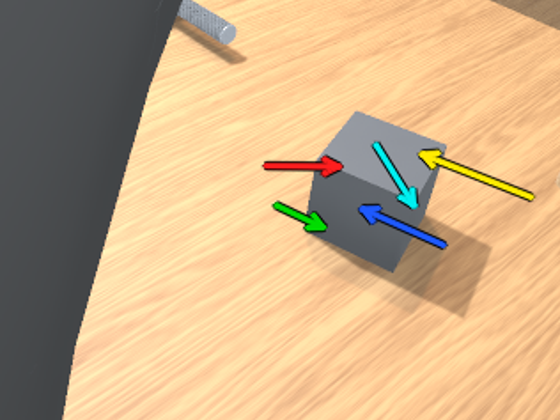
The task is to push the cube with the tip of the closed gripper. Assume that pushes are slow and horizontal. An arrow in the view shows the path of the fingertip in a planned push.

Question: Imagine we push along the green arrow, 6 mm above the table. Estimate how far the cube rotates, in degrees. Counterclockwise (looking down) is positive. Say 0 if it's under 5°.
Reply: 18
